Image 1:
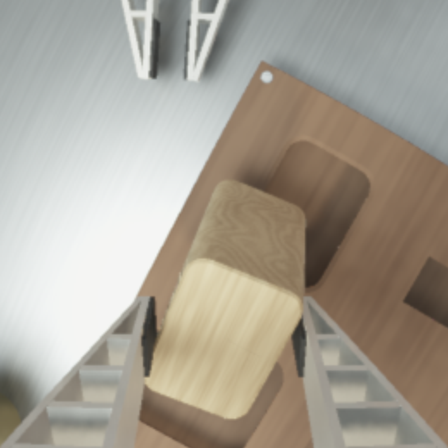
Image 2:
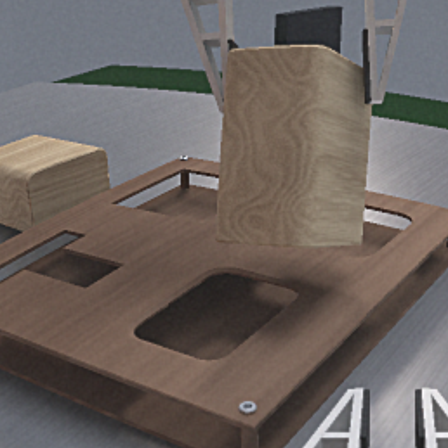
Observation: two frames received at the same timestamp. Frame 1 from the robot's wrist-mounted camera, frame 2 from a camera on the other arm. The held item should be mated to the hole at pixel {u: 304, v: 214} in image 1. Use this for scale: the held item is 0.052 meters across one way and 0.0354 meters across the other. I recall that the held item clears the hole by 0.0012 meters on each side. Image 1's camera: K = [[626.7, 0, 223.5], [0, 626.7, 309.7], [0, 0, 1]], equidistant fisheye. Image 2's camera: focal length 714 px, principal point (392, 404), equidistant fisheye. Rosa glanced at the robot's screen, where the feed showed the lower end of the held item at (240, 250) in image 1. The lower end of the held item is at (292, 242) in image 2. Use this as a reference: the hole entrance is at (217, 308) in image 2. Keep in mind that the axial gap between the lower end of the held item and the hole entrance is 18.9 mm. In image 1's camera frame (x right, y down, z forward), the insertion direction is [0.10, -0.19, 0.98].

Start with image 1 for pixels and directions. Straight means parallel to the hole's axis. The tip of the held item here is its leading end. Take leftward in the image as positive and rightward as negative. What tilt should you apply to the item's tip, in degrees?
2°
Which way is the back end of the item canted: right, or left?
It's canted left.
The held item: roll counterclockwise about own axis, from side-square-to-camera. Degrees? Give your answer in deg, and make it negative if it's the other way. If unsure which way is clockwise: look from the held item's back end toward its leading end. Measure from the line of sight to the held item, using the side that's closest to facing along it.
-10
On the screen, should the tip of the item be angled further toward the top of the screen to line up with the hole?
No
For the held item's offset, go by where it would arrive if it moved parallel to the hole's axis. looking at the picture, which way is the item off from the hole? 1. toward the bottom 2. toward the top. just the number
1
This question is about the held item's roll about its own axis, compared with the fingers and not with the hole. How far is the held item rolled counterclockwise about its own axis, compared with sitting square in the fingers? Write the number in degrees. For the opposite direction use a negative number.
-21
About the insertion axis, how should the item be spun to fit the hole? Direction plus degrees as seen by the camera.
CW 5°
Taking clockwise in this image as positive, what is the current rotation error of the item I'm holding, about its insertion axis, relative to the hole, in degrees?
-5°
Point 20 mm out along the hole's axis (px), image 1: (306, 216)
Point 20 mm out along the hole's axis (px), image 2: (214, 255)
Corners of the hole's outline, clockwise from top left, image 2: (124, 331), (219, 266), (305, 288), (216, 362)
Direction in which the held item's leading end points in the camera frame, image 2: [-0.07, 0.96, 0.27]
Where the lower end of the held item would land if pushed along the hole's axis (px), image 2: (292, 291)
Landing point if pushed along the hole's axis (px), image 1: (243, 245)
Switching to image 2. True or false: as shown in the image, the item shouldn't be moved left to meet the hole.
False
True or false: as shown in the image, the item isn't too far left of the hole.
True
